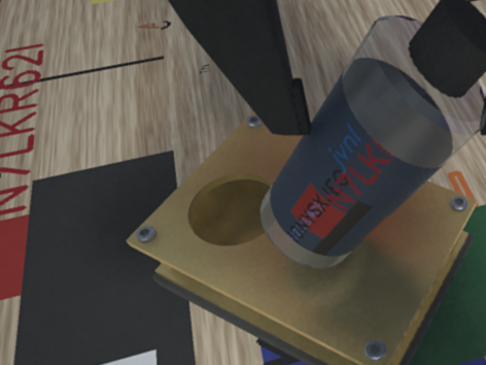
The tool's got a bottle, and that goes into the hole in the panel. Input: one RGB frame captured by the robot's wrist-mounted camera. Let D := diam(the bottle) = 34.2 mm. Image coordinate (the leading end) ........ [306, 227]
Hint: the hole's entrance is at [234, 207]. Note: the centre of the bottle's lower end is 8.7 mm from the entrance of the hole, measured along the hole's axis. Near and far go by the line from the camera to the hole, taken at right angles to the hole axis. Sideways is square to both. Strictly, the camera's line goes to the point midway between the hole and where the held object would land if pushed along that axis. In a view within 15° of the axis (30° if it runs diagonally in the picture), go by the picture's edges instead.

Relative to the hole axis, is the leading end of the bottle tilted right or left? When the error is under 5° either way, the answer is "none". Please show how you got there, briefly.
Leading end at [306, 227]
50 mm back along its center line: [384, 133]
If it were straight, that would be at [270, 108]
The difference has a component of 98.1 px right
At about 3.79 px/mm, that's 98.1 / 3.79 = 25.9 mm
Its tail end leans asin(25.9 / 50) = 31° that way, so its leading end points left
=> Left
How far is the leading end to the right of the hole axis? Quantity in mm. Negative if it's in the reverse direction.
21.2
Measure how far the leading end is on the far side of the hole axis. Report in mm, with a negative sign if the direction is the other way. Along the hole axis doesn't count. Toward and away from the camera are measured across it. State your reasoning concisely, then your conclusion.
Leading end at [306, 227], hole at [234, 207]
Gap along the axis ≈ 8.7 mm
Pushed straight in, it lands at [310, 240]
Its miss has a component of 57.4 px to the near side
Scale that way ≈ 2.11 px/mm
Offset = 57.4 / 2.11 = 27.2 mm
=> -27.2
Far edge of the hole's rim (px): [222, 176]
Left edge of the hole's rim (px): [189, 223]
